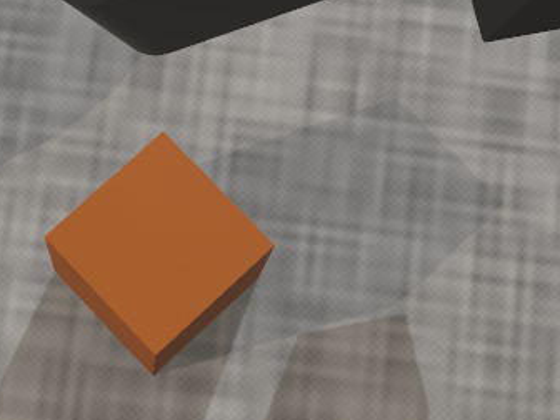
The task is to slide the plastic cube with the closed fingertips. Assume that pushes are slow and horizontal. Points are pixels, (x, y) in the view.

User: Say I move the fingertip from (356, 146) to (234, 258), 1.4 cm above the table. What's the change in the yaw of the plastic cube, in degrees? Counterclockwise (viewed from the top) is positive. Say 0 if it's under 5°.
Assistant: -32
